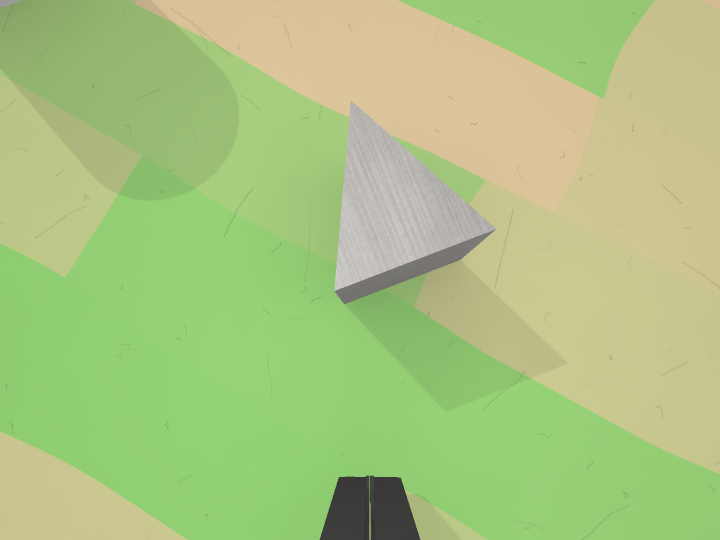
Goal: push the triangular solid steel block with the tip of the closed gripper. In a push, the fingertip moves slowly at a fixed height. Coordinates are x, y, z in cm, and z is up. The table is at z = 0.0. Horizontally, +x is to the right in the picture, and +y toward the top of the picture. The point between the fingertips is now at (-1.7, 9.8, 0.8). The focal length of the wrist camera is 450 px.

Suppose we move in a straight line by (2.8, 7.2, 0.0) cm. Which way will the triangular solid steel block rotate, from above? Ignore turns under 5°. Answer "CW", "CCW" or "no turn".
CCW
